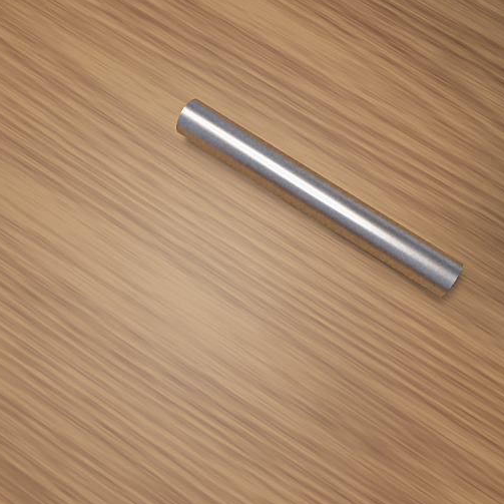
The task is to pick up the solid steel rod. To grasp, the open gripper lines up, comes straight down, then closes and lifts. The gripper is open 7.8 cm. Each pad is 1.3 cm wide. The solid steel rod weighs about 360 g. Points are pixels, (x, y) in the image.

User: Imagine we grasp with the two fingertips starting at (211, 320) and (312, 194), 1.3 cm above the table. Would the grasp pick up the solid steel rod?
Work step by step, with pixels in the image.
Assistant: Way in: a finger hits the solid steel rod at (324, 195).
Answer: No.
